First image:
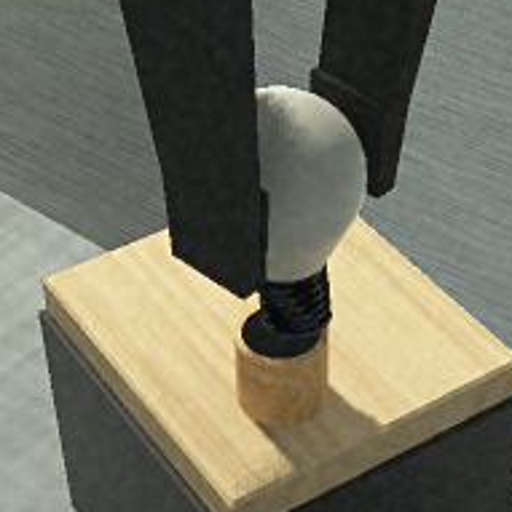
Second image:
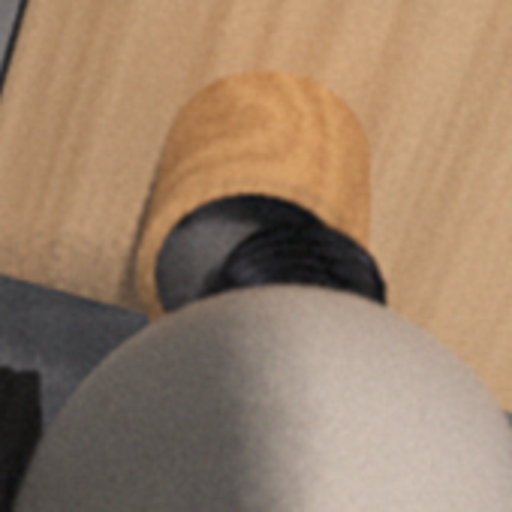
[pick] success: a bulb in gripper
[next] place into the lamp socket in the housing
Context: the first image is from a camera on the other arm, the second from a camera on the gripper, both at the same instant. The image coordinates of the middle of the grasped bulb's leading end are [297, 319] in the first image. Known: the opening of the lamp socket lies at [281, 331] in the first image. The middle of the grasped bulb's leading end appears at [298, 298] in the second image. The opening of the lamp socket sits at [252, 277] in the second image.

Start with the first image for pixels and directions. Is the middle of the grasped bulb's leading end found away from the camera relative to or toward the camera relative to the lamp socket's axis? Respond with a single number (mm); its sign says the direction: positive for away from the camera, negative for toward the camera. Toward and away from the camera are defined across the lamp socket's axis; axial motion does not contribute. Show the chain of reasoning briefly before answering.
The first image: leading end at [297, 319], lamp socket at [281, 331]
The second image: leading end at [298, 298], lamp socket at [252, 277]
Let g be the gap along the axis, d the offset away from the first image's camera, and s the offset to the right in the first image
s ≈ 3.2 mm
In the first image it looks 2.2 mm out along the axis: 0.73 g + 0.68 d - 0.01 s = 2.2
In the second image it looks 1.1 mm out along the axis: 0.58 g - 0.59 d + 0.56 s = 1.1
Solving: g = 1.0 mm, d = 2.2 mm
=> +2.2
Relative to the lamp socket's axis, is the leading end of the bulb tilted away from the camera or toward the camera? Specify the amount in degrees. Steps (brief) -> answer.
Leading end at [297, 319]
30 mm back along its center line: [279, 187]
If it were straight, that would be at [295, 195]
The difference has a component of 10.2 px away from the camera
At about 3.39 px/mm, that's 10.2 / 3.39 = 3.0 mm
Its back end leans asin(3.0 / 30) = 6° that way, so its leading end points toward the camera
=> Toward, 6 degrees
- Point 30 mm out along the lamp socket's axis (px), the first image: [278, 207]
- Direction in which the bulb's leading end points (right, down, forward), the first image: [0.11, 0.80, 0.59]
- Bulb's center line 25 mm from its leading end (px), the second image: [285, 493]
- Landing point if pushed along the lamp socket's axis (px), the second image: [299, 290]
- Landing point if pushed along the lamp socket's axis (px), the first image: [297, 323]
